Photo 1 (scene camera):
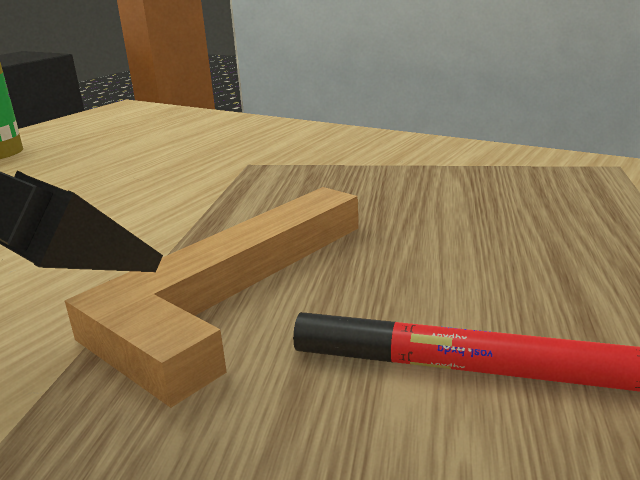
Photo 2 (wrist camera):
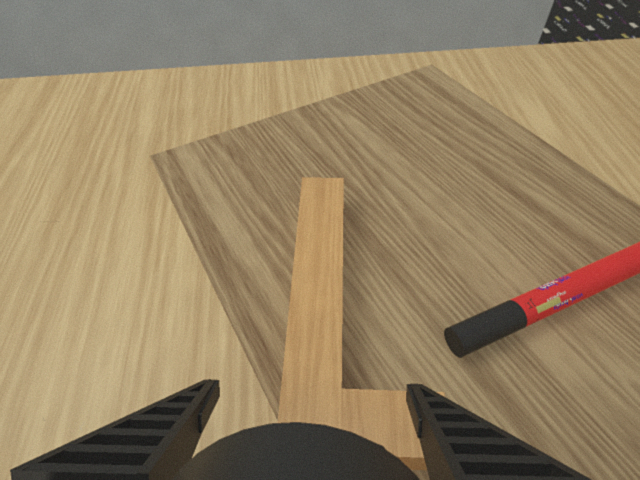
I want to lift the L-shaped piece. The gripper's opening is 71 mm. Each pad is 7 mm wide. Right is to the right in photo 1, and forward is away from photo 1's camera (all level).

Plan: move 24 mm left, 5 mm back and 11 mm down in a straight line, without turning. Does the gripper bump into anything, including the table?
No
